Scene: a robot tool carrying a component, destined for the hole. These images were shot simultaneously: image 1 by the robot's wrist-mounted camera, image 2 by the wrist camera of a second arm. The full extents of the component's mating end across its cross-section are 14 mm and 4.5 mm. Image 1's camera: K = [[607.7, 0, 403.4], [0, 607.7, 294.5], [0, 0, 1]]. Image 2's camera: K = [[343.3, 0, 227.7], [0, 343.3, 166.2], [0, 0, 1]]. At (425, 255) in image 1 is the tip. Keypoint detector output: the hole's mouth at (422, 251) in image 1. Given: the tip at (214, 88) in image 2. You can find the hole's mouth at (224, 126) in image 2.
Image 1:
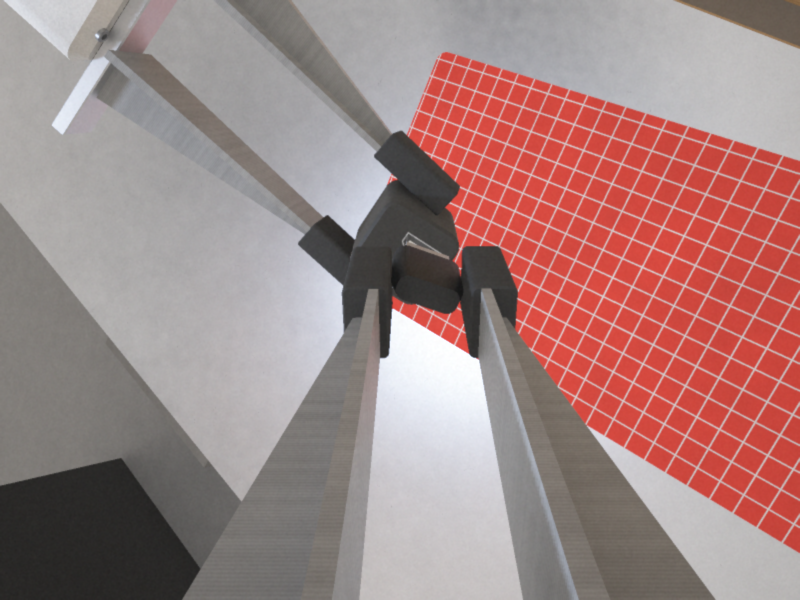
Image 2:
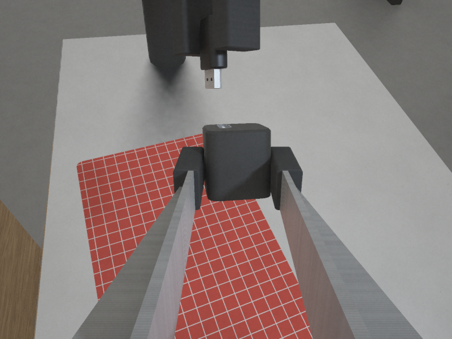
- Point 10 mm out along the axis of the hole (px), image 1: (422, 261)
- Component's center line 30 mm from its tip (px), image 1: (427, 292)
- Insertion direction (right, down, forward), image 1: [0.01, -0.40, 0.92]
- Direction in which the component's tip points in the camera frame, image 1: [0.01, -0.40, 0.92]
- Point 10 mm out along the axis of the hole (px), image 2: (223, 105)
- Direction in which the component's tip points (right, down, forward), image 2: [0.02, 0.97, 0.23]
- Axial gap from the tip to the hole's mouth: 18.5 mm
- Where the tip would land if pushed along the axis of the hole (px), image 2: (215, 127)
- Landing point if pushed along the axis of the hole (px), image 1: (424, 236)
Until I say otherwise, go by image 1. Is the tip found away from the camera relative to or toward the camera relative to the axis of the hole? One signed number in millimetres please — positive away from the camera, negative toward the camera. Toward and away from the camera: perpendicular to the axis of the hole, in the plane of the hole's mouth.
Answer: -5.1
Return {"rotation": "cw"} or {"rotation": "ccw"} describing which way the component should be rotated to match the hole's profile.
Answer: {"rotation": "cw"}
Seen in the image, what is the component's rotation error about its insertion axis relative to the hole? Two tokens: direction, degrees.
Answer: anticlockwise 14
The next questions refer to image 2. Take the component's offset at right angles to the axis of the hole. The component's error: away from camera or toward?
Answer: Toward the camera.
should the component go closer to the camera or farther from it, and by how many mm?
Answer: farther from the camera, 2.9 mm
